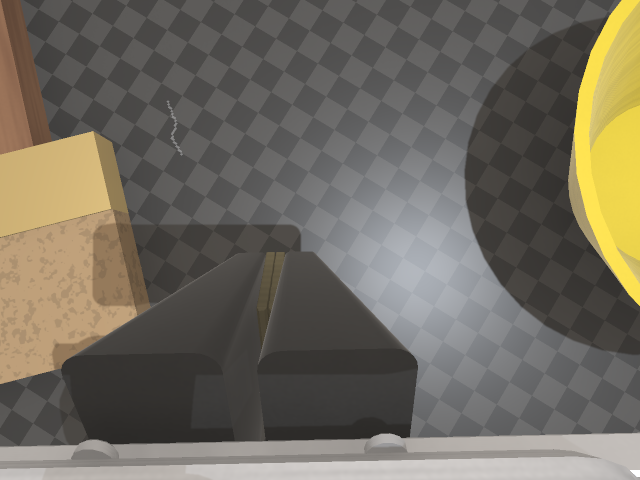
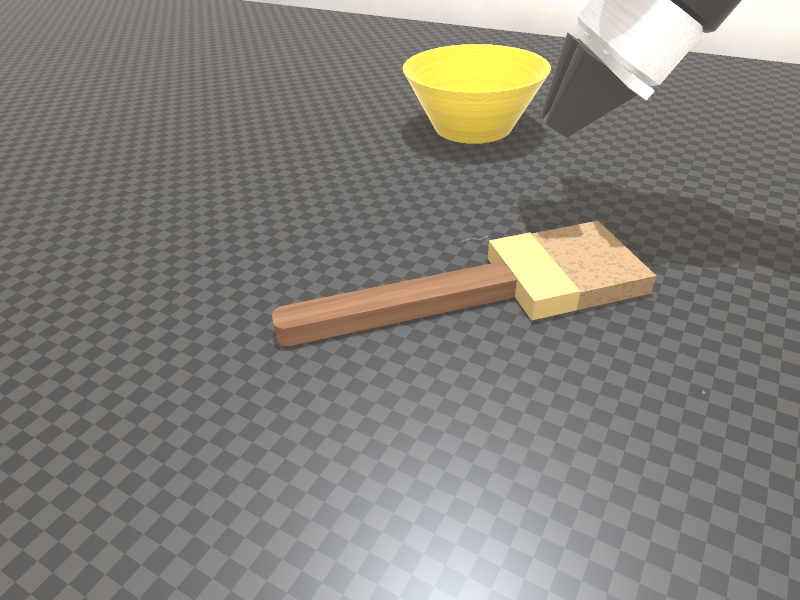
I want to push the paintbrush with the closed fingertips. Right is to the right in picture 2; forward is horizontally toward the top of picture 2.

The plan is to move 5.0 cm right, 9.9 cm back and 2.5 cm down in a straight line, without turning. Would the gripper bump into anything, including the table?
No.
